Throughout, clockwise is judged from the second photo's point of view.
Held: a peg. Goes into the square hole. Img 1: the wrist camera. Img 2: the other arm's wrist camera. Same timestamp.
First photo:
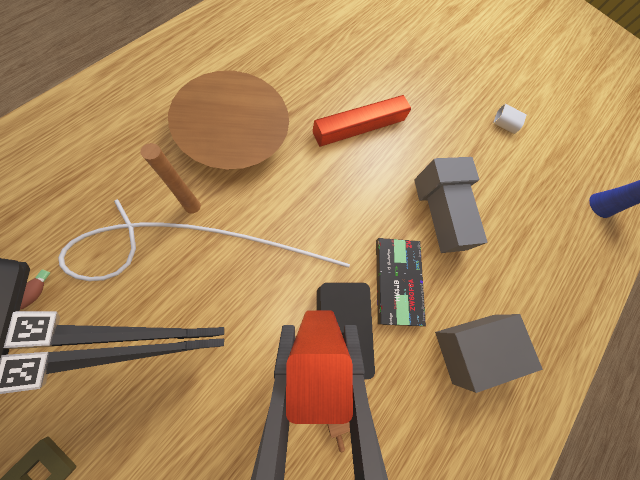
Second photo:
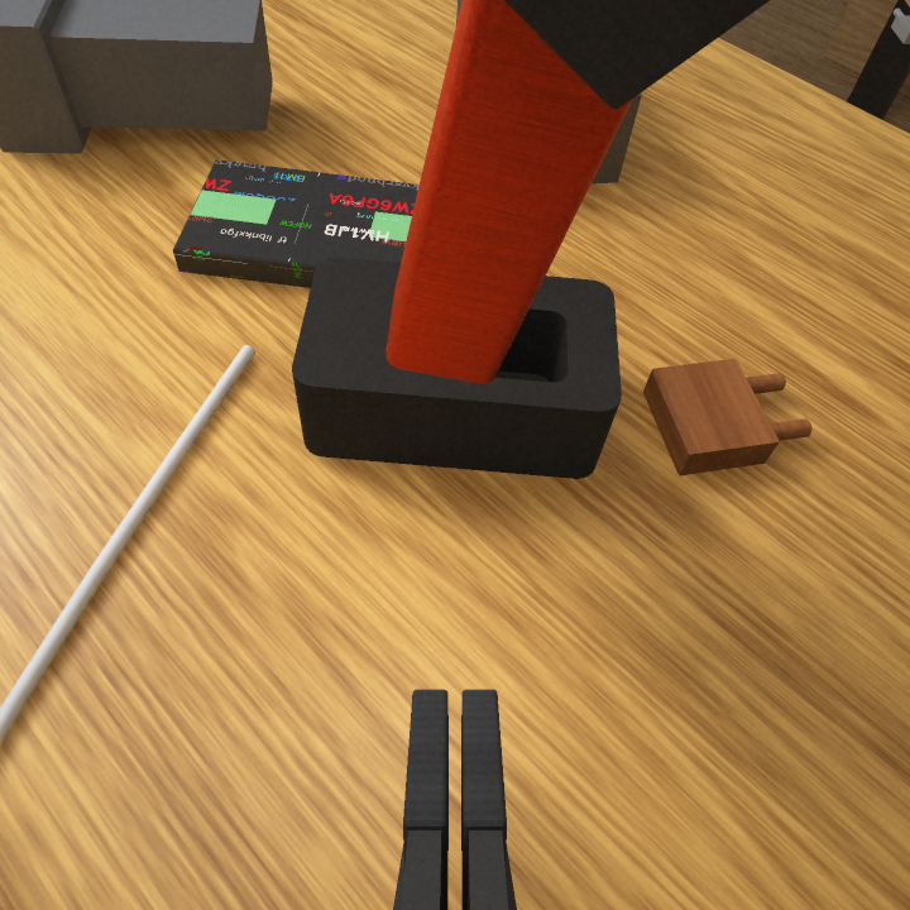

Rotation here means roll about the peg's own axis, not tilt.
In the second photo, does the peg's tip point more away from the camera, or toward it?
Away
